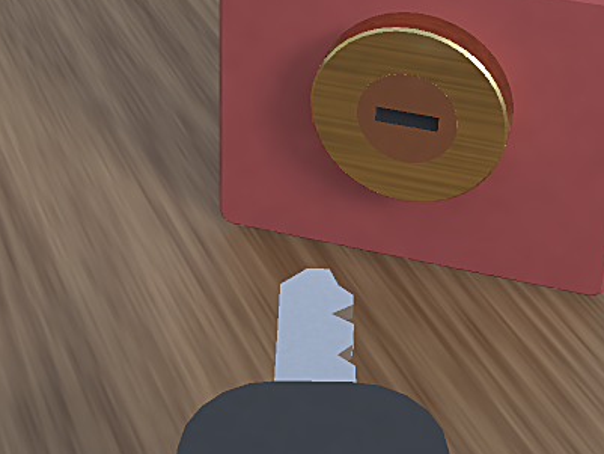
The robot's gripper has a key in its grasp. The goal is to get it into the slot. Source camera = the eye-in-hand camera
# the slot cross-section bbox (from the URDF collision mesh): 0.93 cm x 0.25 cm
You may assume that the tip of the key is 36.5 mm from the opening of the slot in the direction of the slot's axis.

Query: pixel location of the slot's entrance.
[406, 119]

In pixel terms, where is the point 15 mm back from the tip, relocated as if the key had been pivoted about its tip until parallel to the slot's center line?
[280, 358]

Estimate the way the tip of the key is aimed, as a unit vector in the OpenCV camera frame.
[-0.01, -0.46, 0.89]

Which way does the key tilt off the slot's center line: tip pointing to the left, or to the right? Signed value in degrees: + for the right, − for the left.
-15

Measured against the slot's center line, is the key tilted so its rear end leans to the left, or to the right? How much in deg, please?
15 deg right

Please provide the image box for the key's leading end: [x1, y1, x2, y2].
[306, 268, 329, 282]

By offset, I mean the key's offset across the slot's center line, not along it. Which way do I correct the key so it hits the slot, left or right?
right

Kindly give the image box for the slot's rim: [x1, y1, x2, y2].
[375, 106, 439, 131]

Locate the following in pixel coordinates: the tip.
[318, 275]

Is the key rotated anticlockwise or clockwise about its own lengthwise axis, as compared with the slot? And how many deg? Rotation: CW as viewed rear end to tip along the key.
1 deg anticlockwise

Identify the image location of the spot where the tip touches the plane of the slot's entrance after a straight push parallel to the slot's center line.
[387, 120]

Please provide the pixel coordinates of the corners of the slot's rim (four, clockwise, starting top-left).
[376, 106], [439, 117], [437, 131], [375, 120]

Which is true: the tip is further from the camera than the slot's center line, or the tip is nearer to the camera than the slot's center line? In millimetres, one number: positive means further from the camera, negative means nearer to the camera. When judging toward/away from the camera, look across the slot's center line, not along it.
2

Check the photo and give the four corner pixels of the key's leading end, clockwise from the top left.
[307, 268], [329, 268], [328, 282], [306, 281]
